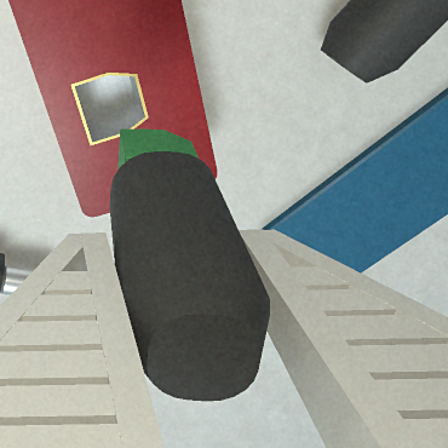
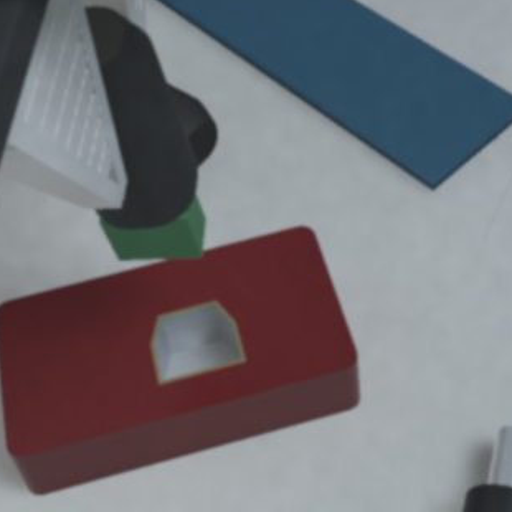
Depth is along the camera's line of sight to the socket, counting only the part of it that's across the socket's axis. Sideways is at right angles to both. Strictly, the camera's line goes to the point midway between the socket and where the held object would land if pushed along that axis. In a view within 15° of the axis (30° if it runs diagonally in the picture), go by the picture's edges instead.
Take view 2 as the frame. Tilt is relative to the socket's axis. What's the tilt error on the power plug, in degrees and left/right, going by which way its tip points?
5° right
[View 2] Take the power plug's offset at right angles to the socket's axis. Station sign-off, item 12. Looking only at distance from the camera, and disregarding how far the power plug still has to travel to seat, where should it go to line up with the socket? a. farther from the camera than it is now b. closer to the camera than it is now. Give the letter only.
b
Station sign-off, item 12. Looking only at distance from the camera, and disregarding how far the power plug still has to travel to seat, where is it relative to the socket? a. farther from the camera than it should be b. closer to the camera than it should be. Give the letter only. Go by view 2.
a
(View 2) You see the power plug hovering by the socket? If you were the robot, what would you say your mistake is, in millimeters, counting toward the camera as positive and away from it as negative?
-2.9 mm
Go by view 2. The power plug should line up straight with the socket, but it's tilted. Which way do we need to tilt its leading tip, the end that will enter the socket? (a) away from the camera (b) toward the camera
b
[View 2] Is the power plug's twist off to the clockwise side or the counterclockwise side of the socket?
clockwise
